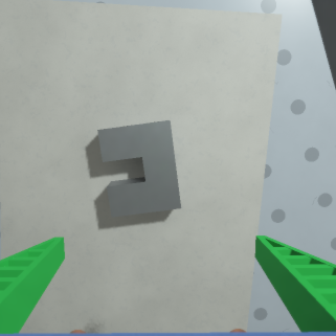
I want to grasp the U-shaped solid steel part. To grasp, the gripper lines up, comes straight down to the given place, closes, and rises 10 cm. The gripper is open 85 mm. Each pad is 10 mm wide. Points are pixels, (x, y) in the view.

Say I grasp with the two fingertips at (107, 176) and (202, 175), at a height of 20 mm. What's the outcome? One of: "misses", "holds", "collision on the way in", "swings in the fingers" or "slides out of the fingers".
holds
